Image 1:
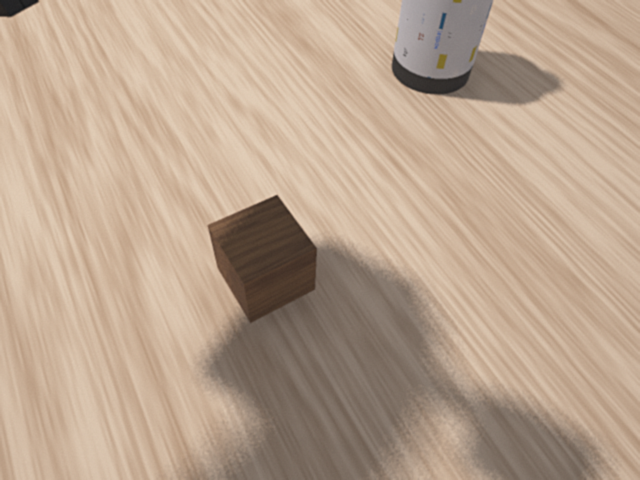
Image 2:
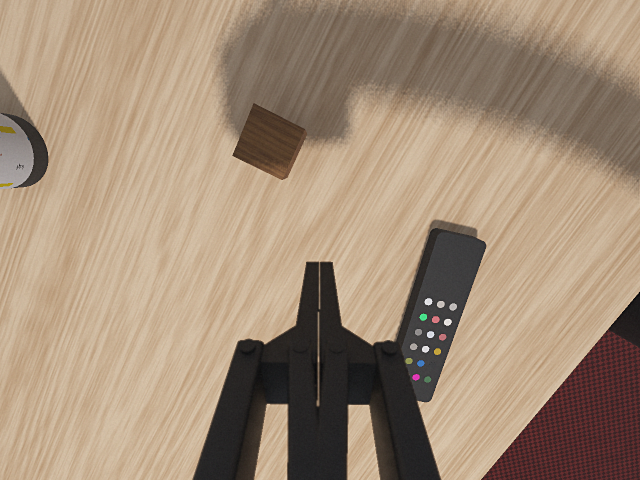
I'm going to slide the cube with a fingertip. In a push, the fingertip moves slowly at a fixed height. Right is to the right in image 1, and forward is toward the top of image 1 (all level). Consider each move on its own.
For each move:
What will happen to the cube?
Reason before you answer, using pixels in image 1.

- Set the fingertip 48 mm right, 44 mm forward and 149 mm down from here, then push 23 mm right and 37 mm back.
Center of mass: (263, 258)
Path: (224, 201) to (258, 253)
Looking along the push, its line passes 1 mm left of the center of mass.
That leaves almost no lever to turn it.
Answer: It slides along with almost no turn.

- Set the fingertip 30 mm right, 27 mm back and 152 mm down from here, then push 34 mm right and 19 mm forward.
Center of mass: (263, 258)
Path: (177, 306) to (245, 276)
The line of the push goes through the center of mass.
That leaves almost no lever to turn it.
Answer: It slides along with almost no turn.
